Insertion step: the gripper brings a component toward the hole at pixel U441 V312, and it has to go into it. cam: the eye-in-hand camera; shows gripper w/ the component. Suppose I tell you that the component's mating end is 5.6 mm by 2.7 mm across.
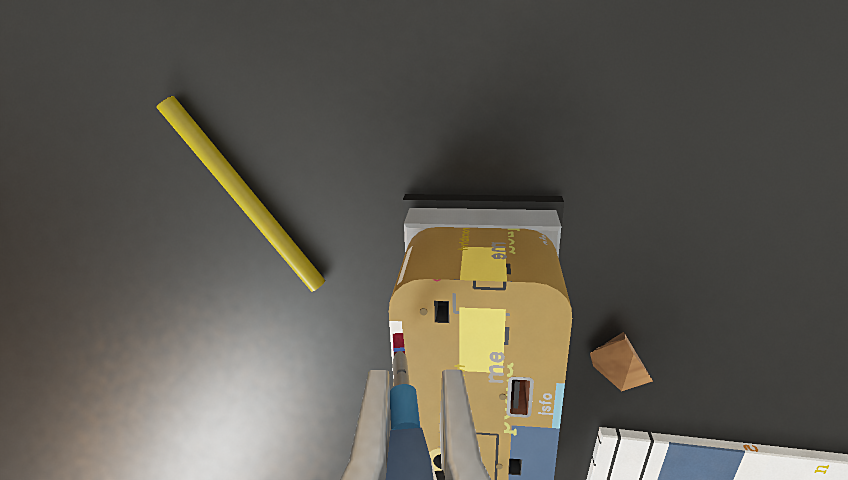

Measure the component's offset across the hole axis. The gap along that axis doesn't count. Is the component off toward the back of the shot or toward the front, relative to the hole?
Toward the back
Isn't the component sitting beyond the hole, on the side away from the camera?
Yes
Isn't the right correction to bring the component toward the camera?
Yes
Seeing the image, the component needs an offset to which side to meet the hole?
The right
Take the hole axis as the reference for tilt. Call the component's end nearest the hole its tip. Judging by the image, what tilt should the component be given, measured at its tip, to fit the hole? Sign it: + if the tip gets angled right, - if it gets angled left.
13.7°
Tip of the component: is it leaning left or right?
Left.
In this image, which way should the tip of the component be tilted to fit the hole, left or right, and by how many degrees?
Right, 13.7 degrees
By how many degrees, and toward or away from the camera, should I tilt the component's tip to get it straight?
6.6 degrees, away from the camera.
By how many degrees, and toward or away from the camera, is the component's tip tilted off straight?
6.6 degrees, toward the camera.
